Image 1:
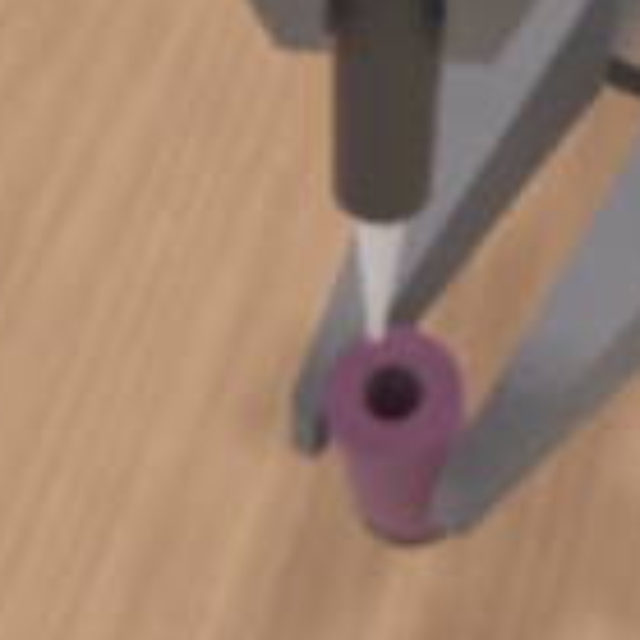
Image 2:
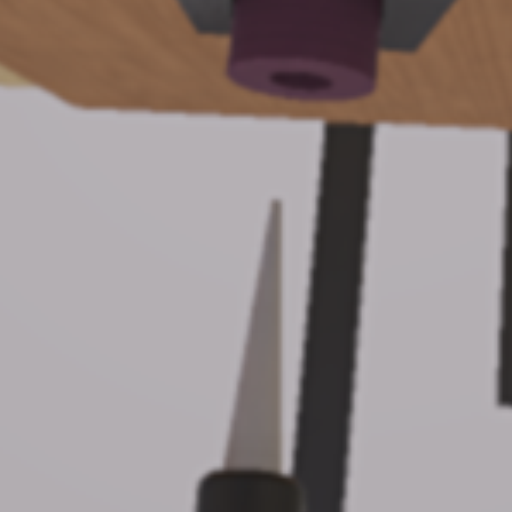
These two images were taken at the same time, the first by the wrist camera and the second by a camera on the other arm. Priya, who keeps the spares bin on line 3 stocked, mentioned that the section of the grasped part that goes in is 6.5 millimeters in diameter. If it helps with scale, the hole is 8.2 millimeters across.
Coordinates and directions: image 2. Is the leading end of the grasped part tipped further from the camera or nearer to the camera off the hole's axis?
Further
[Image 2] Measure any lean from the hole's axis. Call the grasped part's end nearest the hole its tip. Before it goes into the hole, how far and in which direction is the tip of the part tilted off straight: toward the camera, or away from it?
10° away from the camera
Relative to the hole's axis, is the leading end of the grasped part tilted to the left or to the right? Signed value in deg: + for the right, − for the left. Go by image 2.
-1
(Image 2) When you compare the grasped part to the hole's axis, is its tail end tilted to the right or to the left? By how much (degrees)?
Right, 1 deg
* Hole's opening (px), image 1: (392, 392)
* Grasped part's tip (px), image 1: (375, 337)
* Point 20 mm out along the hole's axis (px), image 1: (379, 330)
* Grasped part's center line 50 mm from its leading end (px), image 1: (386, 76)
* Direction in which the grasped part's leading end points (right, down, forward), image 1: [-0.05, 0.71, 0.70]
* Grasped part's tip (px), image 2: (276, 201)
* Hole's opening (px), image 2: (300, 81)
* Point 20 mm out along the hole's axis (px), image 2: (283, 244)
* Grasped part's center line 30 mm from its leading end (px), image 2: (252, 472)
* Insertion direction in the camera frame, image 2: [0.09, -0.92, 0.38]
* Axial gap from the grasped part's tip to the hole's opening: 15.2 mm
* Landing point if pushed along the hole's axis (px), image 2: (289, 78)
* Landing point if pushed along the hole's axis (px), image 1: (386, 383)
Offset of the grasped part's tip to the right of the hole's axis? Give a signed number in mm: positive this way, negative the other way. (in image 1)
-0.6
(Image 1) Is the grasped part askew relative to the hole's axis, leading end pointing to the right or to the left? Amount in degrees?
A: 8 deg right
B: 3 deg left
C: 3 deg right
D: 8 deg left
D
